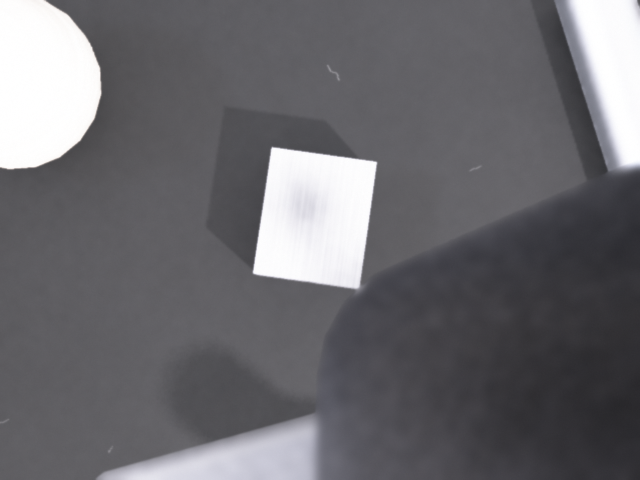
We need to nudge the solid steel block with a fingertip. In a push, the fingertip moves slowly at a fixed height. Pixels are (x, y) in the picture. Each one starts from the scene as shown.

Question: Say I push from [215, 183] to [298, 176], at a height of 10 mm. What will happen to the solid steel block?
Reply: It slides, and turns clockwise by about 35° (seen from above).

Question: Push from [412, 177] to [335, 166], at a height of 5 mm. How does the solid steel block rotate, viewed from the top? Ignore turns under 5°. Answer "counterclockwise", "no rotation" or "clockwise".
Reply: counterclockwise

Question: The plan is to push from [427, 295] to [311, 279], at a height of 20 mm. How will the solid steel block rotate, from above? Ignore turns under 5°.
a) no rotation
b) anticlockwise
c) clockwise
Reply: c

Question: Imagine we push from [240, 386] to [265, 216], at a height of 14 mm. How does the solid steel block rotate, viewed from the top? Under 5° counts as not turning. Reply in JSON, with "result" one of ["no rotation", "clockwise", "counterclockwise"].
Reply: {"result": "clockwise"}

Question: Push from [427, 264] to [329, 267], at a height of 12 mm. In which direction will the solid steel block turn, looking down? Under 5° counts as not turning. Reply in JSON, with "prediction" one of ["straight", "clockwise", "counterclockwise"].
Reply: {"prediction": "clockwise"}
